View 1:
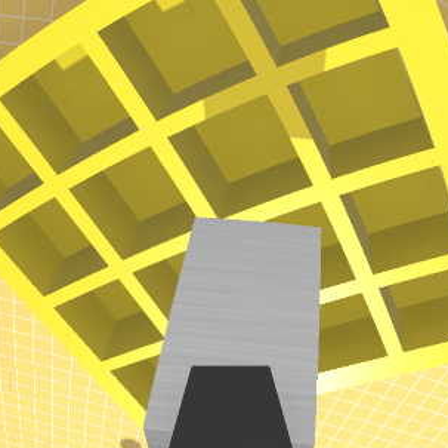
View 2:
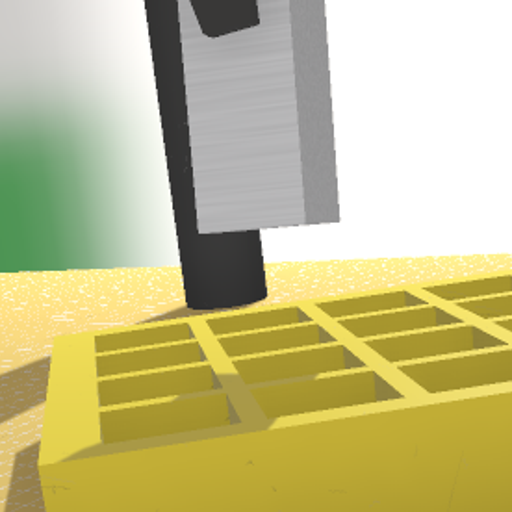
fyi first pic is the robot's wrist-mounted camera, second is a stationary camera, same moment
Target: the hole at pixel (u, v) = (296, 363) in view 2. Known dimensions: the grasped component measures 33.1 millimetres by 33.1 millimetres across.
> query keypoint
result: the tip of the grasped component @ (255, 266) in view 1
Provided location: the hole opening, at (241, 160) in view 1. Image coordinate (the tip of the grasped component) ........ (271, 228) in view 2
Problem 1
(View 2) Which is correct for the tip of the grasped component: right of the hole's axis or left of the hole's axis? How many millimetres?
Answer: Left, 2.8 mm
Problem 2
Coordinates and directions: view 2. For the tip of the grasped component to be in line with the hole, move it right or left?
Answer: Right
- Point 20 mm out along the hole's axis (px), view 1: (234, 188)
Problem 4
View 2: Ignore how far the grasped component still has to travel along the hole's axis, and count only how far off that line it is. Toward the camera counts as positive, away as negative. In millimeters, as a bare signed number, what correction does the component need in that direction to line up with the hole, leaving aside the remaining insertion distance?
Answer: 16.8
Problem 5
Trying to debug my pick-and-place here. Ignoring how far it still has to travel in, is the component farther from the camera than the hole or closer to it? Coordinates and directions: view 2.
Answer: Farther
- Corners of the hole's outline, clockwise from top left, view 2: (231, 361), (342, 344), (367, 366), (245, 384)
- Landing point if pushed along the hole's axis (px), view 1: (265, 201)
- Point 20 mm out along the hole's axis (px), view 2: (288, 296)
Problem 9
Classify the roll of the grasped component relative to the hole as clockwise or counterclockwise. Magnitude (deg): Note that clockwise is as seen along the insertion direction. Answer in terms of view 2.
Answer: Clockwise, 28°
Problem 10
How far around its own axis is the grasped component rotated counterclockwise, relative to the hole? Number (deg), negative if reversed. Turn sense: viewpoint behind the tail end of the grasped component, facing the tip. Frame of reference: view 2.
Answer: -28
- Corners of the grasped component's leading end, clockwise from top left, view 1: (195, 216), (321, 226), (308, 312), (200, 302)
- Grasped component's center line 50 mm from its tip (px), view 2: (257, 54)
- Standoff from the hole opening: 38.4 mm
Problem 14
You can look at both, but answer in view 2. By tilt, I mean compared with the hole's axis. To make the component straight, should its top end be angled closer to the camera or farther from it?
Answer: It should be angled closer to the camera.
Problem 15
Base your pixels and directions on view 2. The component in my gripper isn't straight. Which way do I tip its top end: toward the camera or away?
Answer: Toward the camera.
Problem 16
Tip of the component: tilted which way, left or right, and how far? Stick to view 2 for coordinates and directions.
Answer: 2° to the left
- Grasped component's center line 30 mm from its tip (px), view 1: (245, 347)
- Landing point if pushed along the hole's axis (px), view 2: (285, 353)
